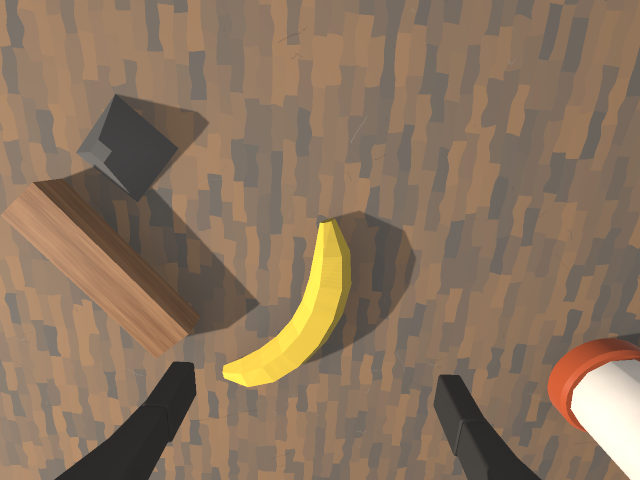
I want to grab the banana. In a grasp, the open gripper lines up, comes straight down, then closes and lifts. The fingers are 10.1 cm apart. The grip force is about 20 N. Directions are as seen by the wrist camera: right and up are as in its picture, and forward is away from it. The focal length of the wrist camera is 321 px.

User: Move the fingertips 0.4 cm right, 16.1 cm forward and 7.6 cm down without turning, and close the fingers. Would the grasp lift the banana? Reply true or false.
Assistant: false

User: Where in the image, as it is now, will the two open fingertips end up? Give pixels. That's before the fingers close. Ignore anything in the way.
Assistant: (267, 385) and (376, 391)

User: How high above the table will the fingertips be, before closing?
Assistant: 0.8 cm

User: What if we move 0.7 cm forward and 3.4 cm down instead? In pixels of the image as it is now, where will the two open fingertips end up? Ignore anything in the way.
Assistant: (201, 448) and (430, 459)

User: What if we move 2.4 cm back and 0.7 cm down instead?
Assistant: (169, 427) and (460, 441)

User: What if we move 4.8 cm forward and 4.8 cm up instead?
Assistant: (228, 258) and (405, 266)

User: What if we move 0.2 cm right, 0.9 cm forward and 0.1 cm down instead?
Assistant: (208, 373) and (433, 383)

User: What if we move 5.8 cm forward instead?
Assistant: (233, 337) and (400, 345)

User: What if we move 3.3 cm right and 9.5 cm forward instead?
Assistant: (293, 321) and (434, 328)

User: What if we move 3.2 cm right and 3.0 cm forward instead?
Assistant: (281, 353) and (477, 363)

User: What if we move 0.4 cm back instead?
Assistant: (192, 382) and (438, 394)
